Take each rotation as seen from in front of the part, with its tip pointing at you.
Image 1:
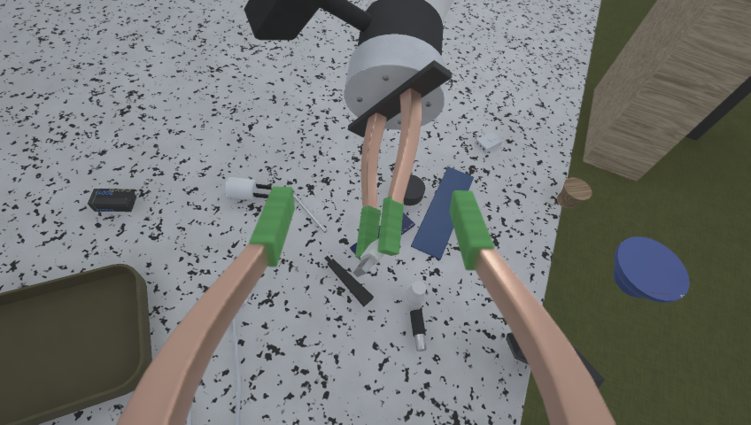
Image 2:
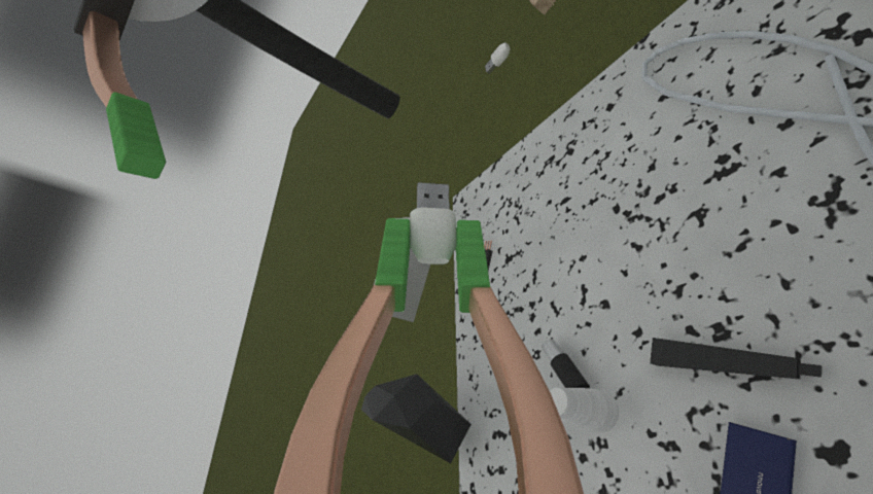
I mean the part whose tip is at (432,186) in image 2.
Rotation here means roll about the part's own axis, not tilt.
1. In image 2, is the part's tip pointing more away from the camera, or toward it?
away
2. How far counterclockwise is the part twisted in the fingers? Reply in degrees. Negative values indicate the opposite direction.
7
